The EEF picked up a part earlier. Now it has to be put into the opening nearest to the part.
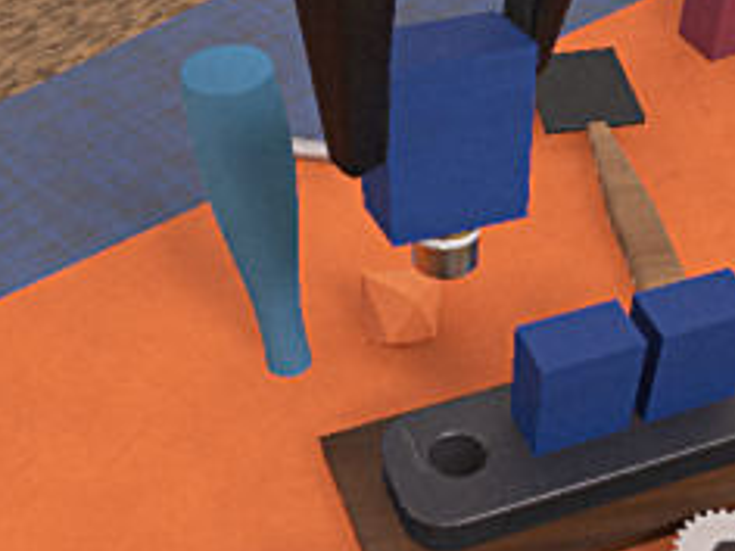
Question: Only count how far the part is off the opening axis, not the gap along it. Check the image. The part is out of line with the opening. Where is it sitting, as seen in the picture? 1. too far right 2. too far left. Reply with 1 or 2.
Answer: 2
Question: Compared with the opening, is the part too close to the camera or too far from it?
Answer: Too close
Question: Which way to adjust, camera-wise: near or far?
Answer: Far.
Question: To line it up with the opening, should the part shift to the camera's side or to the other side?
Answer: the other side
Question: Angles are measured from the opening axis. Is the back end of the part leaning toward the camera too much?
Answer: No
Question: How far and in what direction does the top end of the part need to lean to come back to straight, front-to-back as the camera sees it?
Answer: 8° toward the camera
